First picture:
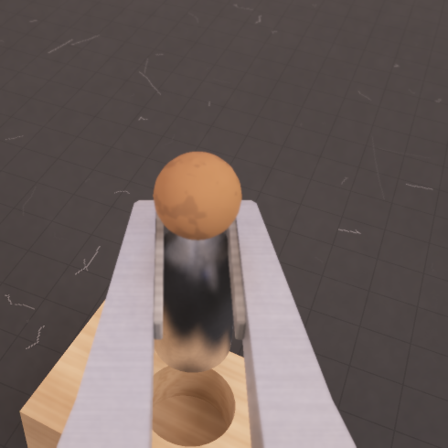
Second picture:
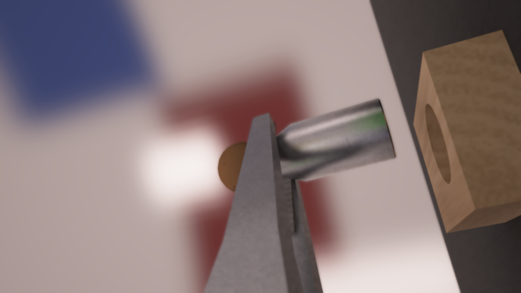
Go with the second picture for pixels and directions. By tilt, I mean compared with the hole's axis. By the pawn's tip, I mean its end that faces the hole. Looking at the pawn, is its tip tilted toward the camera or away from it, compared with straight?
toward
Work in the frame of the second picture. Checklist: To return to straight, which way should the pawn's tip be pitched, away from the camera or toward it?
The tip should be pitched 2° away from the camera.
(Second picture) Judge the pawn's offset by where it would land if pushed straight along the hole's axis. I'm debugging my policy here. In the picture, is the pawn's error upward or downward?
Upward
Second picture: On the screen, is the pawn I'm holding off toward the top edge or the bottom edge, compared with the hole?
top
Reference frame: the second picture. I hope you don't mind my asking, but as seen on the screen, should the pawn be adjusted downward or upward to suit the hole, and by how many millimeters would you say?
Downward, 7.6 mm
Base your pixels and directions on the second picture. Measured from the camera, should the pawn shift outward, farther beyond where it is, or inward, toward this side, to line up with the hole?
Inward
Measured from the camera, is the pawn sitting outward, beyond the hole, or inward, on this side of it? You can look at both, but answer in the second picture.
Outward
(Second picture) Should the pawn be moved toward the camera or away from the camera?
toward the camera
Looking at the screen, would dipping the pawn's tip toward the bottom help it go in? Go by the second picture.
Yes
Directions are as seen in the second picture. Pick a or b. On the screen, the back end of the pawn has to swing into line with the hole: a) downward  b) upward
b
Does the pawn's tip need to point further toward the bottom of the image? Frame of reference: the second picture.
Yes
